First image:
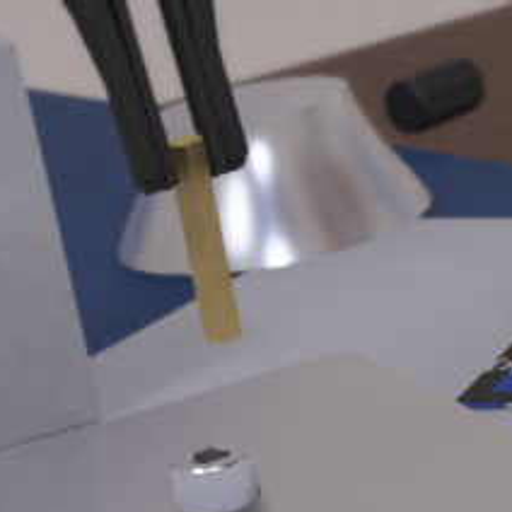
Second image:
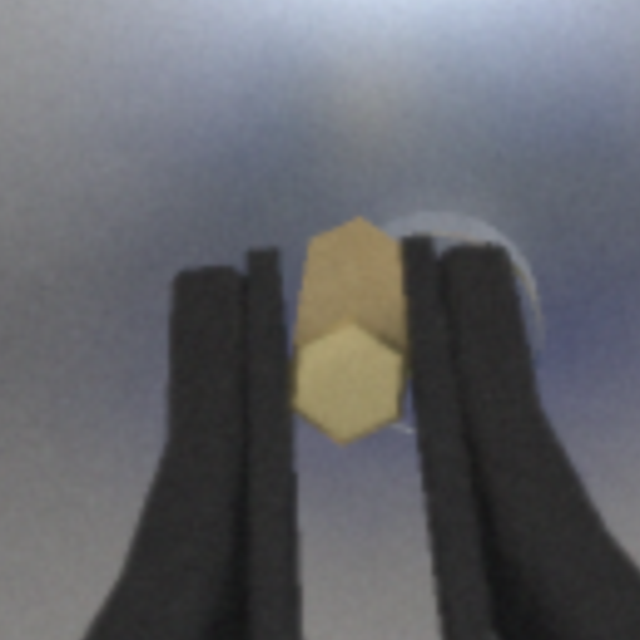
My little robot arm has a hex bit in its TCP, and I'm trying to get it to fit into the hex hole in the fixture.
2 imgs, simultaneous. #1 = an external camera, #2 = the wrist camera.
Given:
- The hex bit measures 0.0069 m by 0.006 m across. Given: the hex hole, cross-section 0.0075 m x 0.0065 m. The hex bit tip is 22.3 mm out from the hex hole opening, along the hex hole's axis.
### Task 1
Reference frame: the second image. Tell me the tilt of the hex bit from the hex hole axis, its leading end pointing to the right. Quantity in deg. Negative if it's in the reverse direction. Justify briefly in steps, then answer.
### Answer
Leading end at (355, 270)
30 mm back along its center line: (349, 370)
If it were straight, that would be at (346, 378)
The difference has a component of 2.2 px to the right
At about 19.23 px/mm, that's 2.2 / 19.23 = 0.1 mm
Its tail end leans asin(0.1 / 30) = 0° that way
Final answer: 0
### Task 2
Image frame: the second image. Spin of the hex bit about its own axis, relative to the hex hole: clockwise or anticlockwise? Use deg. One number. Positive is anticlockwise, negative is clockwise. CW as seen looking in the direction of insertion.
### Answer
14
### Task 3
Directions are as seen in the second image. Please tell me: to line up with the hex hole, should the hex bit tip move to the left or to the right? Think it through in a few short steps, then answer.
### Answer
Leading end at (355, 270), hex hole at (438, 334)
Gap along the axis ≈ 22.3 mm
Pushed straight in, it lands at (360, 210)
Its miss has a component of 78.3 px to the left
Scale that way ≈ 14.35 px/mm
Offset = 78.3 / 14.35 = 5.5 mm
Final answer: right
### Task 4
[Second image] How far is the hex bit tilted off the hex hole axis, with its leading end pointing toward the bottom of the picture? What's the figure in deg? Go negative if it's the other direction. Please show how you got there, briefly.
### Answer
Leading end at (355, 270)
30 mm back along its center line: (349, 370)
If it were straight, that would be at (346, 378)
The difference has a component of 7.7 px toward the top of the picture
At about 19.0 px/mm, that's 7.7 / 19.0 = 0.4 mm
Its tail end leans asin(0.4 / 30) = 1° that way, so its leading end points toward the bottom of the picture
Final answer: 1
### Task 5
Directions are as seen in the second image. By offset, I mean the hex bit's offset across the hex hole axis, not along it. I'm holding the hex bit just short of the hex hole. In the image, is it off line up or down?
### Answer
up
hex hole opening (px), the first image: (209, 454)
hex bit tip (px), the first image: (224, 337)
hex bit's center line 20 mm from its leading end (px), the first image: (199, 218)
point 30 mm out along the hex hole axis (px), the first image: (174, 287)
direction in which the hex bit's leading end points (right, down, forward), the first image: [0.17, 0.89, 0.43]
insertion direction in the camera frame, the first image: [0.17, 0.89, 0.42]
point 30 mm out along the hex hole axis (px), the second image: (445, 439)
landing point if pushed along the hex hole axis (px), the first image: (249, 462)
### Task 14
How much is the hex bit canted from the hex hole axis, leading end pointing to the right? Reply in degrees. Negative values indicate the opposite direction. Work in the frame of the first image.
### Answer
0
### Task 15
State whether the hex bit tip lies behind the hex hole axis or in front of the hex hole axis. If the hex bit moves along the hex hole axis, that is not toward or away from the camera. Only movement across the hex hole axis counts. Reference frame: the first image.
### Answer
in front
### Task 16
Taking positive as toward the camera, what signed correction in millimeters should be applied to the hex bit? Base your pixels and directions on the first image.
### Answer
-8.1 mm
